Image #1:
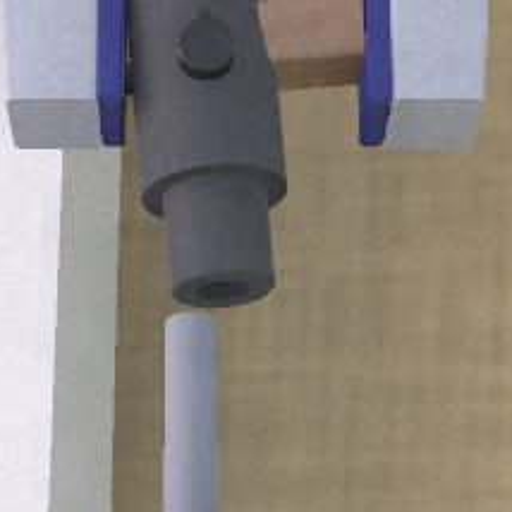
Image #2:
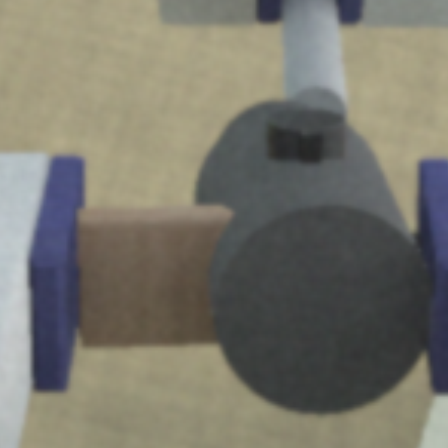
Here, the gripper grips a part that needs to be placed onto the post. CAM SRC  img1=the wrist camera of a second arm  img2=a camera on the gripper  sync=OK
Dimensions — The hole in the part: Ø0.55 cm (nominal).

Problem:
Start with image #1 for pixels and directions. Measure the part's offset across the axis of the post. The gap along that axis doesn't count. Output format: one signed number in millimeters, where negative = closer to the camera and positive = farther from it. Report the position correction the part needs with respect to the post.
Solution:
-2.3

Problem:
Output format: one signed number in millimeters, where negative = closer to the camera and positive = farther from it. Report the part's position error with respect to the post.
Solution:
2.3

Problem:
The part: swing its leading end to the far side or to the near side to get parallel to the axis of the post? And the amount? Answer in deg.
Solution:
4.2 deg to the near side

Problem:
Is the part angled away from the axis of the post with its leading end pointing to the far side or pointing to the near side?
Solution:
Far side

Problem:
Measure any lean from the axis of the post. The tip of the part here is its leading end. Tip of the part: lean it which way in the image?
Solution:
Left

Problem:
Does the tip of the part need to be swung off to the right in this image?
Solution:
No.
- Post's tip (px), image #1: (191, 322)
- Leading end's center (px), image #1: (223, 291)
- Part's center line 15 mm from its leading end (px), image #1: (210, 147)
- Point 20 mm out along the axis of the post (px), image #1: (191, 135)
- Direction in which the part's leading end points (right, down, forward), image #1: [0.08, 0.98, -0.17]
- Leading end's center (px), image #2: (277, 161)
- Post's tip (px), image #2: (316, 116)
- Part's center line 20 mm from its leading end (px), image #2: (303, 242)
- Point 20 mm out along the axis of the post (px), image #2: (322, 209)
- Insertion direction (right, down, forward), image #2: [-0.01, -0.38, 0.92]
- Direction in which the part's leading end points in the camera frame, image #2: [-0.10, -0.32, 0.94]
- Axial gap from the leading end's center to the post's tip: 4.3 mm
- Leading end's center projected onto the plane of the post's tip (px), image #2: (277, 142)
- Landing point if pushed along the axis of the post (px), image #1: (223, 332)

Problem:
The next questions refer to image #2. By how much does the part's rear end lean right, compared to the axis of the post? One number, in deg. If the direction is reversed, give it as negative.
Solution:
4.9

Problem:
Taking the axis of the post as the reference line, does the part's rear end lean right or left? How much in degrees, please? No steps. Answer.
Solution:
4.9 deg right
